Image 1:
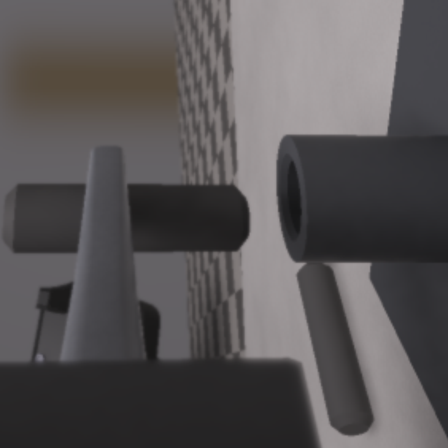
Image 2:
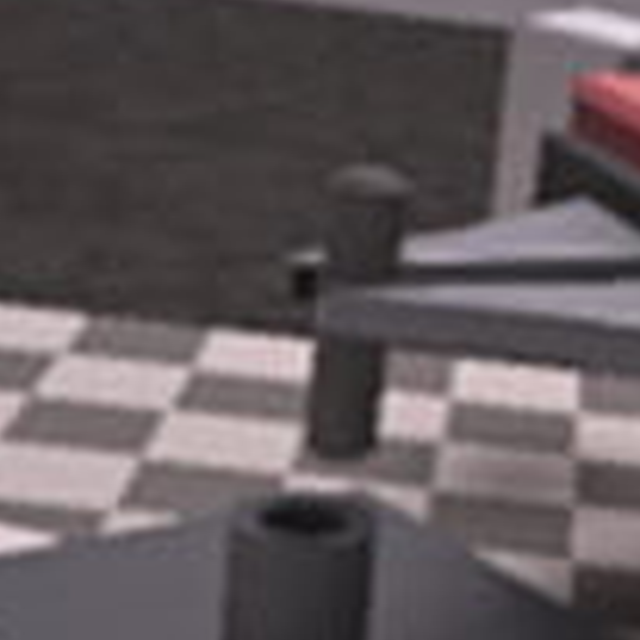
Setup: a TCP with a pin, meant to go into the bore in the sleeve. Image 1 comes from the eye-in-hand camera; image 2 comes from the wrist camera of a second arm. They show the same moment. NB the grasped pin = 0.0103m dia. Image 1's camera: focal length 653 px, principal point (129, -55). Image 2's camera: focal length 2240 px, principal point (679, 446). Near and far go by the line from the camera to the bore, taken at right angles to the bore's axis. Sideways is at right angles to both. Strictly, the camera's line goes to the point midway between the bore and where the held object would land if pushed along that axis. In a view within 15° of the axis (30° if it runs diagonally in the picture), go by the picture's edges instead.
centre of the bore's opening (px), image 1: (290, 196)
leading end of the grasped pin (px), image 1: (244, 217)
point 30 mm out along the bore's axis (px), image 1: (114, 196)
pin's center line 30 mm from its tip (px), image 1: (62, 217)
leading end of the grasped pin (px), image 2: (338, 456)
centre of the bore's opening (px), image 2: (304, 516)
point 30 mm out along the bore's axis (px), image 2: (321, 305)
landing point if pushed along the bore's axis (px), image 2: (333, 514)
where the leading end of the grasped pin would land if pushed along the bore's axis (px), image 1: (295, 217)

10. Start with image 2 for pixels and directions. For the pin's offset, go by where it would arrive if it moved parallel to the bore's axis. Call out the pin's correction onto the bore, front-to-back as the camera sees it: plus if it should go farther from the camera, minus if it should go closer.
-1.6 mm

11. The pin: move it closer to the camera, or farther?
Closer

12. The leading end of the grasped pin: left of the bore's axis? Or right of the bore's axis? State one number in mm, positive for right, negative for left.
+3.9

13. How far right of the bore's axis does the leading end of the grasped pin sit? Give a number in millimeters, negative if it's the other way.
+3.9

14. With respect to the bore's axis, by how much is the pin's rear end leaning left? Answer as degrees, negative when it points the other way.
-1.7

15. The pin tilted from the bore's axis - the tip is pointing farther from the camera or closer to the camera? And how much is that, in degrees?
closer, 4.8 deg

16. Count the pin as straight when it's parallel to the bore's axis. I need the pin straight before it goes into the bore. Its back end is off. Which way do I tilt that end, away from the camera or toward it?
Toward the camera.

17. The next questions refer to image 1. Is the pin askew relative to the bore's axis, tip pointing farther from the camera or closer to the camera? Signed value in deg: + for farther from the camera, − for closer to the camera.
+5.1

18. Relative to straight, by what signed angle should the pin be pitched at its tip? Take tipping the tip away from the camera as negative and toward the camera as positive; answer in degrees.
+5.1°

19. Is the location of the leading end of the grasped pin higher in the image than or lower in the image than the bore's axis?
lower

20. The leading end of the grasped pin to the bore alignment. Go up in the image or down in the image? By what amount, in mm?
up, 3.2 mm
